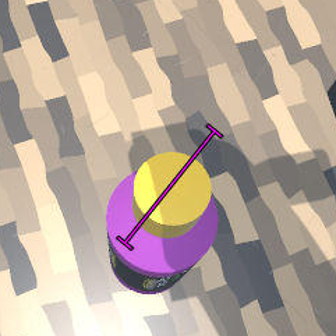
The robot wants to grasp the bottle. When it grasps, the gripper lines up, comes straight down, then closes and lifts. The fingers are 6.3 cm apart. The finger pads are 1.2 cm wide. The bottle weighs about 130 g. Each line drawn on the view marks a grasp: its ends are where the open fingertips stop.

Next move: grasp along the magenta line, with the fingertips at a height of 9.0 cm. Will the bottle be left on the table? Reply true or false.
false
